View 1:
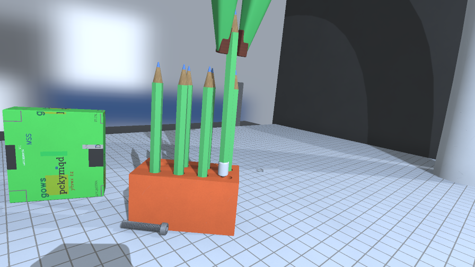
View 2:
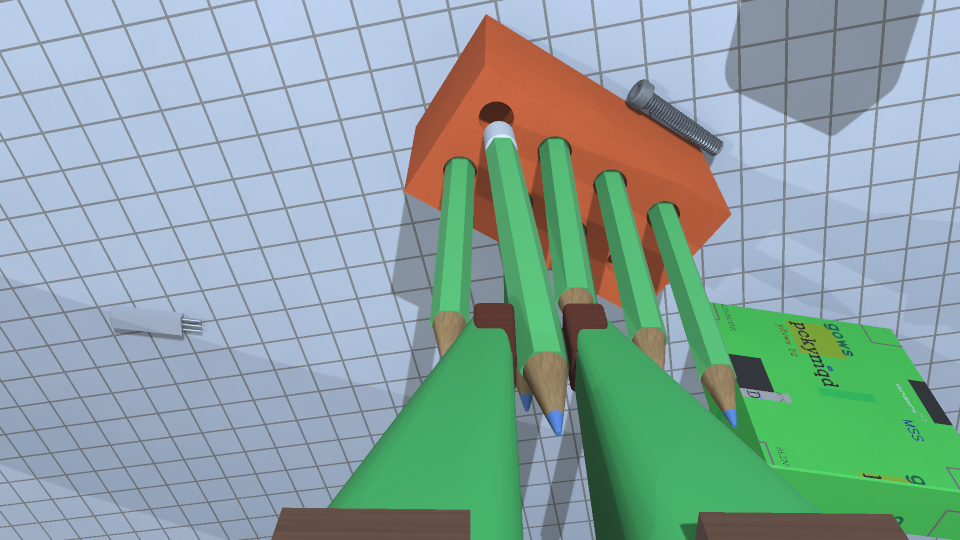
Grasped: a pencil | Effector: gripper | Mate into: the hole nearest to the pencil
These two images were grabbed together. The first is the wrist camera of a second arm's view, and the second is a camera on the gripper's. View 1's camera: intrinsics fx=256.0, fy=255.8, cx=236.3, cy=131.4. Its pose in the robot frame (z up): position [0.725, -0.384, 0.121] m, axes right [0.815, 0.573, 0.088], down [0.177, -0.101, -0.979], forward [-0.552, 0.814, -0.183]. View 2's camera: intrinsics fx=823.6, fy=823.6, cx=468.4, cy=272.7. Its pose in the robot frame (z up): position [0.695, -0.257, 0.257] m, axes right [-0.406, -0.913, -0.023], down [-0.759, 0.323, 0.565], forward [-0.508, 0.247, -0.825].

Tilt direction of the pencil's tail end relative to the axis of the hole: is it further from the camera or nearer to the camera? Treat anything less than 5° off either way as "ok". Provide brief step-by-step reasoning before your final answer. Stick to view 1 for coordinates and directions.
If it were straight, the pencil would be seen about 70° from end-on
It's seen about 63° from end-on
Its tail end leans 70 - 63 = 7° nearer to the camera, so its leading end points further from the camera
Final answer: nearer
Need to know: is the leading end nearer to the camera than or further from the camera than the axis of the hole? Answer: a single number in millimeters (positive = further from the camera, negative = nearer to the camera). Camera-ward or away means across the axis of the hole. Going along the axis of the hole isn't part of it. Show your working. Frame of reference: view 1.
View 1: leading end at (222, 174), hole at (226, 177)
View 2: leading end at (498, 134), hole at (496, 118)
Let g be the gap along the axis, d the offset away from view 1's camera, and s the offset to the right in view 1
s ≈ -3.0 mm
In view 1 it looks 1.8 mm out along the axis: 0.93 g + 0.35 d = 1.8
In view 2 it looks 4.6 mm out along the axis: 0.4 g + 0.78 d - 0.48 s = 4.6
Solving: g = 0.5 mm, d = 3.8 mm
Final answer: +3.8
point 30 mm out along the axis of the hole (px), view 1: (229, 141)
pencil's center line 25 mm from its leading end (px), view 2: (505, 168)
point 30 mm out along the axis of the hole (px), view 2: (496, 168)
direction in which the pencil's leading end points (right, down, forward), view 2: [-0.04, -0.49, 0.87]
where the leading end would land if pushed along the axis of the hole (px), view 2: (498, 134)
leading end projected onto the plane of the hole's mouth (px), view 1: (222, 175)
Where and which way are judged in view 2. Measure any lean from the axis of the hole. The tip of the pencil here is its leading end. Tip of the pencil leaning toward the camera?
No
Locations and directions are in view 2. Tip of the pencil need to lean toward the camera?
Yes
